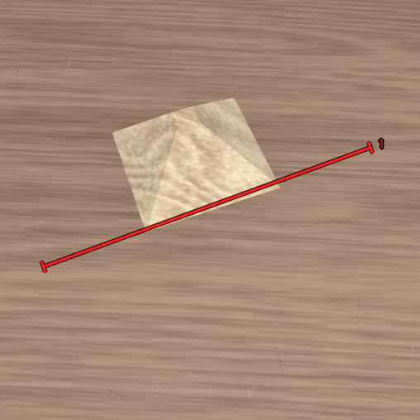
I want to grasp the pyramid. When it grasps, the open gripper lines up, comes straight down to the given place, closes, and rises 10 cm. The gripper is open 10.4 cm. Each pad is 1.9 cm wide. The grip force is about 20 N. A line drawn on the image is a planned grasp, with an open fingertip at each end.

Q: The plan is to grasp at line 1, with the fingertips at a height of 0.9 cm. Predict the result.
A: The fingers miss it, and close on air.
